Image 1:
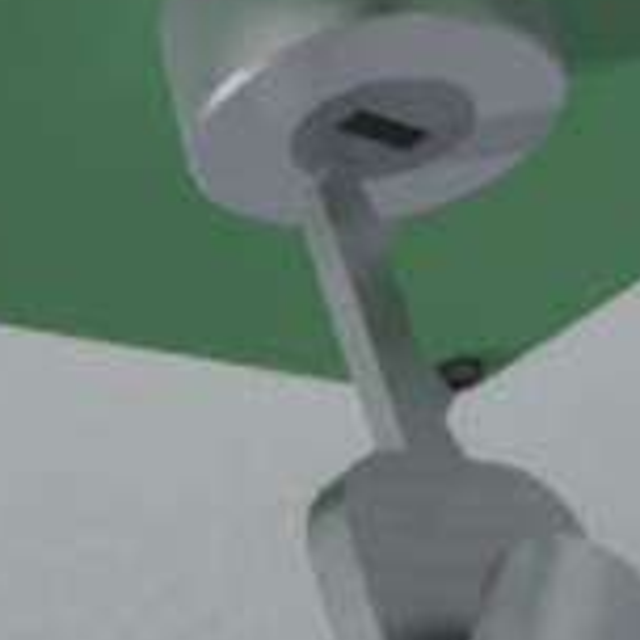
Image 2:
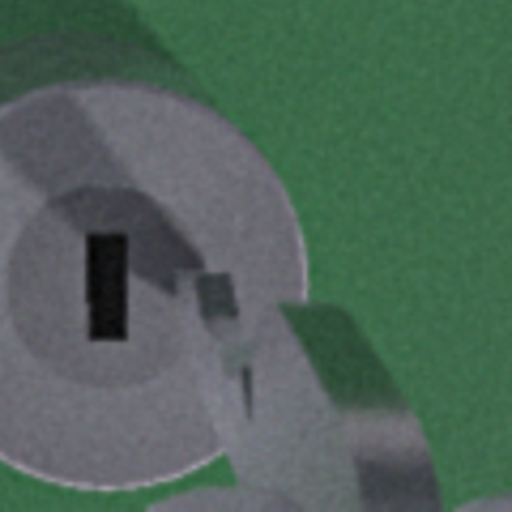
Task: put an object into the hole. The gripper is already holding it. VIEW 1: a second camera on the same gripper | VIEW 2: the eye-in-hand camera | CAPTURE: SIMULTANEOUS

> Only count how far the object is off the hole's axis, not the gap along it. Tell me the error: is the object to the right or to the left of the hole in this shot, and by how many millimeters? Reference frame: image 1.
To the left, 4 millimeters
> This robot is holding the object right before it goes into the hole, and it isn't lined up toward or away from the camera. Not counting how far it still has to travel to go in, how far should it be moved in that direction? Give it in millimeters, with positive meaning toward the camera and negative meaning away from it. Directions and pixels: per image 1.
+3 mm
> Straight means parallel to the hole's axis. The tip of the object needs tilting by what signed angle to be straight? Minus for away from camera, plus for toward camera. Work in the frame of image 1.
+3°
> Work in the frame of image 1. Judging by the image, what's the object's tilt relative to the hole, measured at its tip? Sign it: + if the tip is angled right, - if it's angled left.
-4°
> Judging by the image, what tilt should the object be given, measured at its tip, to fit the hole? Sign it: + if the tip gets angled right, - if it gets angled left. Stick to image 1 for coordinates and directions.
4°
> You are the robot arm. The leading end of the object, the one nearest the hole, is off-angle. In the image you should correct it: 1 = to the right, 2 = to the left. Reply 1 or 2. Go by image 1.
1
